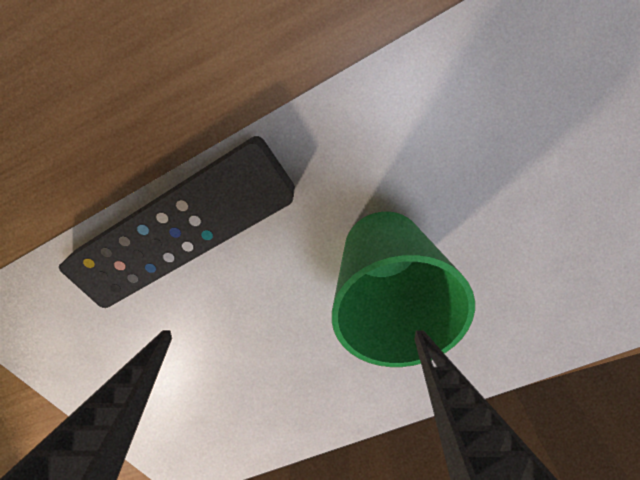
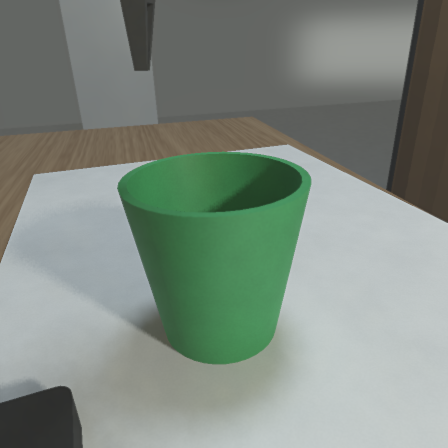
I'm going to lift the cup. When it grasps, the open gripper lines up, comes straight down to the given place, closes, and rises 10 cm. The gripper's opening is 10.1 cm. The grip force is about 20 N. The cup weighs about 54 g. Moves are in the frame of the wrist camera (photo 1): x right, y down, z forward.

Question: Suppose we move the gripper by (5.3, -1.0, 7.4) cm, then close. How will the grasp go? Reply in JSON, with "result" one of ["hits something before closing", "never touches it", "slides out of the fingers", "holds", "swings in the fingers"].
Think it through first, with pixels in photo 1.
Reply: Open fingertips: (305, 287) and (474, 288)
Their height above the table: 4.6 cm
Way in: clear.
The fingers overlap it by 2.9 cm from their tips.
Width at the pads: 7.5 cm
Once gripped, the pads press on it head-on.
Weight: about 54 g
Center of mass: (390, 274), 0.7 cm horizontally from the middle of where it's gripped
The pads can hold that.
Answer: {"result": "holds"}
